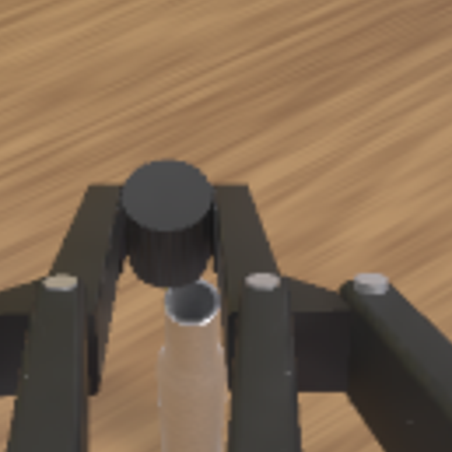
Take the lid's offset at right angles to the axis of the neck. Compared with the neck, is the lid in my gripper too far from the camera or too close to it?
It's too far from the camera.
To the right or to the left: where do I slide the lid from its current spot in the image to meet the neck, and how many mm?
To the right, 4.4 mm
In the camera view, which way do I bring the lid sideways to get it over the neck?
To the right
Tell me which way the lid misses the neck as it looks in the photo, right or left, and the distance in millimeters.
Left, 4.4 millimeters
